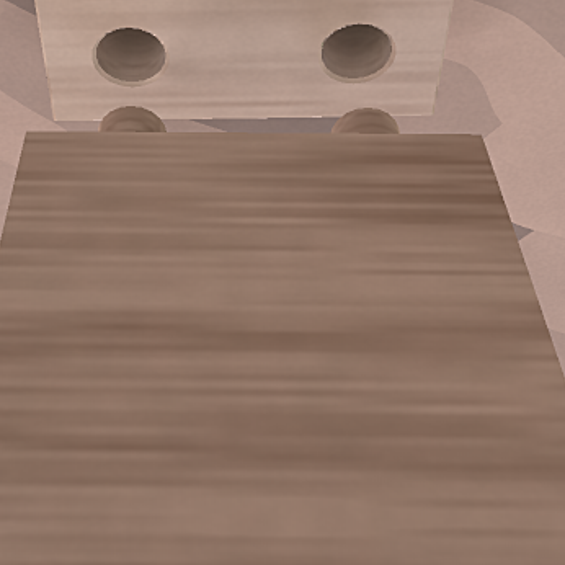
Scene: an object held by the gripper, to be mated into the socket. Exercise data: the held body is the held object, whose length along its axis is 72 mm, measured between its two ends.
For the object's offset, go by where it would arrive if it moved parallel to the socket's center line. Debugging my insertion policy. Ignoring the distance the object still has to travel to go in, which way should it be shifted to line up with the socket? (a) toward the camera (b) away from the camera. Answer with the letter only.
a
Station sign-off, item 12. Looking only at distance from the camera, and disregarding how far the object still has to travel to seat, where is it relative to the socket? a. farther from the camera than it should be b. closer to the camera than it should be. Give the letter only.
a
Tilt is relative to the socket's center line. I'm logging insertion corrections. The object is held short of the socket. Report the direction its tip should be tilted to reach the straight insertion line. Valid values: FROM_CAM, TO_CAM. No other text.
TO_CAM
